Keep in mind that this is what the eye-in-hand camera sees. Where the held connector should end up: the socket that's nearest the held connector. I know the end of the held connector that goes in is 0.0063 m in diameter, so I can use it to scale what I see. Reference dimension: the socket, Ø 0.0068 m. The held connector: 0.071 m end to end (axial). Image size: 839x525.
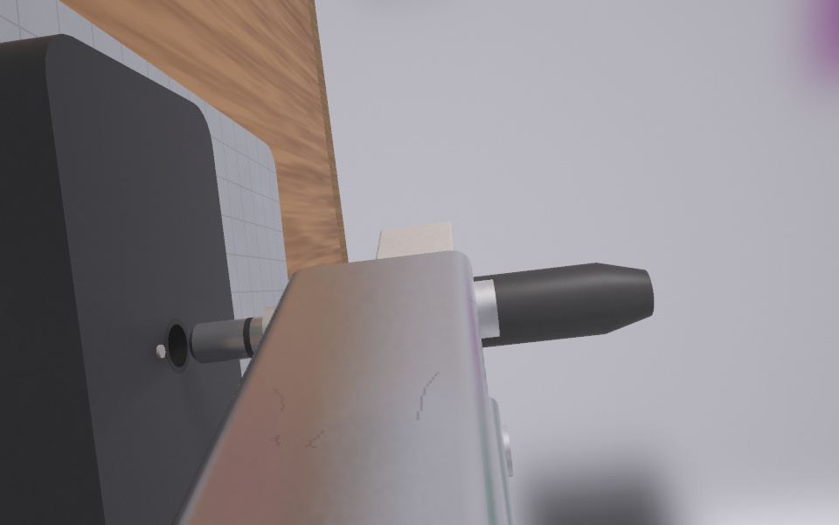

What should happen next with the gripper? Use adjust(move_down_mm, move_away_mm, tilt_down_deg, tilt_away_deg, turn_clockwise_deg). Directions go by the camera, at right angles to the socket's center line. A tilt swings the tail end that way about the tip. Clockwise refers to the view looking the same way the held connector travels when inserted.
adjust(-0.1, -0.1, 0, 0, 0)
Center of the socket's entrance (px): [177, 345]
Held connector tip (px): [194, 344]
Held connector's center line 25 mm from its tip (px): [350, 326]
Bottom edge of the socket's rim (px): [179, 367]
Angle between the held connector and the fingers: 90.0 deg
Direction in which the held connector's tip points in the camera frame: [-0.99, 0.12, 0.06]
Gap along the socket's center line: 2.7 mm
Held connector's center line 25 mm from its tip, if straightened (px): [350, 326]
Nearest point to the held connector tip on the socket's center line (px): [194, 343]
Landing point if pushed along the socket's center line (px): [178, 346]
